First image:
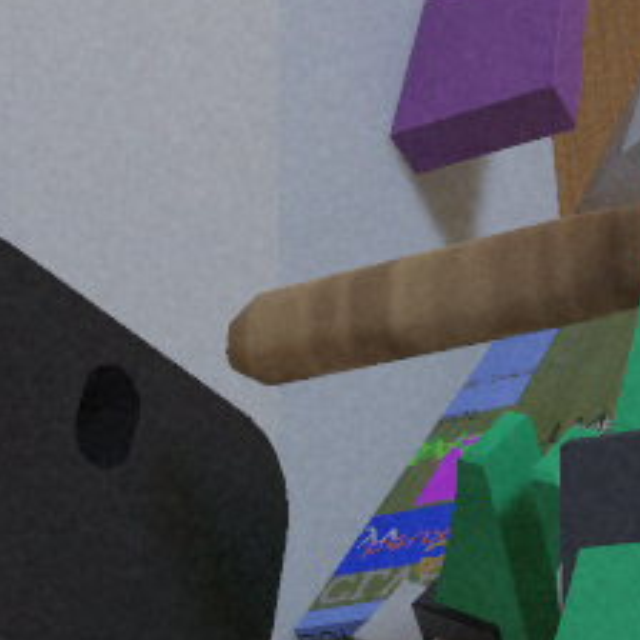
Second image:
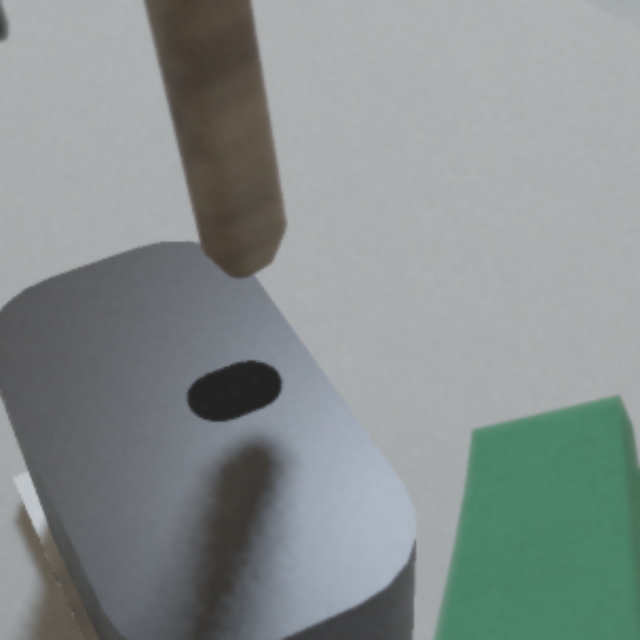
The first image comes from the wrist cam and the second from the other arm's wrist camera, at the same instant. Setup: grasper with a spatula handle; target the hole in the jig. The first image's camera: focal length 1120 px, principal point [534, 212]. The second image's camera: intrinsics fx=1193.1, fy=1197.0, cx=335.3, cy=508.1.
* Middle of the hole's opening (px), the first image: [108, 416]
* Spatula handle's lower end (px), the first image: [240, 345]
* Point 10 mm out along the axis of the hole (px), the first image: [179, 399]
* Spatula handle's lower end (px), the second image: [249, 262]
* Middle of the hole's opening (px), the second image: [234, 390]
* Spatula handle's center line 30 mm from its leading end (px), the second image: [201, 16]
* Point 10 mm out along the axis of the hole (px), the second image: [226, 332]
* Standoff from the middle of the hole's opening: 18.0 mm
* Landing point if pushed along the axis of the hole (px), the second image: [262, 372]
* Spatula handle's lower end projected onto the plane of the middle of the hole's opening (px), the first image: [111, 376]
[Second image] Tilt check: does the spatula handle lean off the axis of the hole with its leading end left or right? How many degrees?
Right, 4 degrees
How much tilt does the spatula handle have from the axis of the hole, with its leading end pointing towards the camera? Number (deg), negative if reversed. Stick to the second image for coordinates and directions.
+1
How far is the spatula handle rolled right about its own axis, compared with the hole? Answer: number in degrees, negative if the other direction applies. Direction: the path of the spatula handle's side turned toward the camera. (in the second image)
+12
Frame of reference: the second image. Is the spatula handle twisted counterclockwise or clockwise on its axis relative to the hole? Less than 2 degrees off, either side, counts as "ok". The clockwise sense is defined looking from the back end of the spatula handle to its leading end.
Counterclockwise
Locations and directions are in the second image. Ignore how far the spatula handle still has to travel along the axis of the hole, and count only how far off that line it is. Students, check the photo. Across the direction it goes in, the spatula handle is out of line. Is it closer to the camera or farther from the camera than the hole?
Farther
